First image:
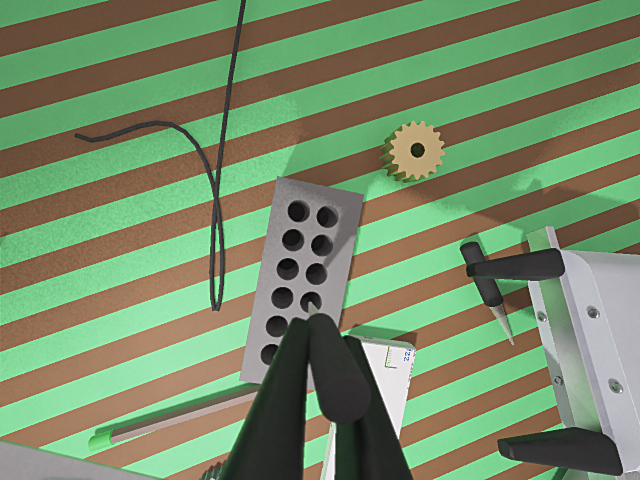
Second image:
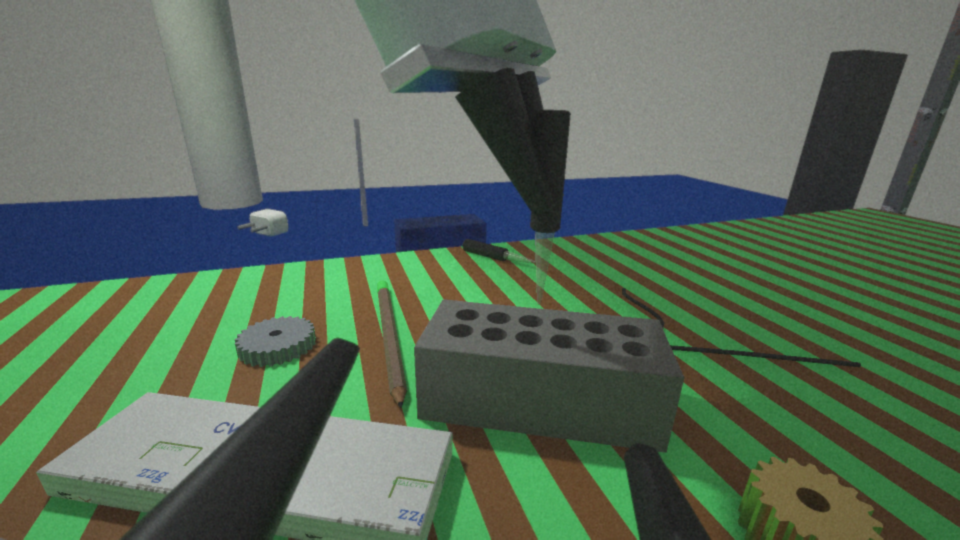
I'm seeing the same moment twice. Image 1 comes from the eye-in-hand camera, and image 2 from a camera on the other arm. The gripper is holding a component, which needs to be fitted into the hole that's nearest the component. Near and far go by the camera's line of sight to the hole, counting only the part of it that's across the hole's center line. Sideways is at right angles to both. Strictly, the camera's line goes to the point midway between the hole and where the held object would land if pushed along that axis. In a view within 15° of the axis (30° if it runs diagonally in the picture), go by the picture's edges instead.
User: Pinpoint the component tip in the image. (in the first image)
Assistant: [310, 303]
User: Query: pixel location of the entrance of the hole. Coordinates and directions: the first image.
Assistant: [311, 302]
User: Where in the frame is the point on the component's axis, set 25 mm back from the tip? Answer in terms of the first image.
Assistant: [316, 319]
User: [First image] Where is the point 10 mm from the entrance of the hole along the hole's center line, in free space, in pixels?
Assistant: [313, 307]
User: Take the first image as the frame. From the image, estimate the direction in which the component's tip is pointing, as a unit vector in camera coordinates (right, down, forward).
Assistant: [-0.12, -0.06, 0.99]
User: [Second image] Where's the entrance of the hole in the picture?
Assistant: [528, 337]
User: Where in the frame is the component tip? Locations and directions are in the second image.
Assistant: [539, 304]
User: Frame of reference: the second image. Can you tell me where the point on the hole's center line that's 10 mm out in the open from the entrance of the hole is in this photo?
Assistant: [529, 318]
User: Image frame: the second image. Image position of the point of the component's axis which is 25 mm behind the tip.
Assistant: [543, 251]
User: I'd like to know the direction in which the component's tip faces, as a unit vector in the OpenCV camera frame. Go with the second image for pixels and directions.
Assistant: [-0.03, 0.93, 0.38]
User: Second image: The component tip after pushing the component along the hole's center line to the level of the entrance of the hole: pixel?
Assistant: [536, 335]
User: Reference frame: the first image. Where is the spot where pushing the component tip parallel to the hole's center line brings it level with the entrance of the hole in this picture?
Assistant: [307, 295]
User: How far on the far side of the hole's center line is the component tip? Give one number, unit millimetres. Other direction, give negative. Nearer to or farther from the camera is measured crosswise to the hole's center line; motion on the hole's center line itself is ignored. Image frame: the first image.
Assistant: -4.5
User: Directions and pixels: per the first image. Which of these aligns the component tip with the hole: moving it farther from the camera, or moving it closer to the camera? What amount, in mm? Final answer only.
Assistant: 4.5 mm farther
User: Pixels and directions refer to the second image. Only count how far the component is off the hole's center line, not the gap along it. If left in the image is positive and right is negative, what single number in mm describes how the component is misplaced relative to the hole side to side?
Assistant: -3.6 mm
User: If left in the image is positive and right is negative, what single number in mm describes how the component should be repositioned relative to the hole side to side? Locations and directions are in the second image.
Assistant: +3.6 mm
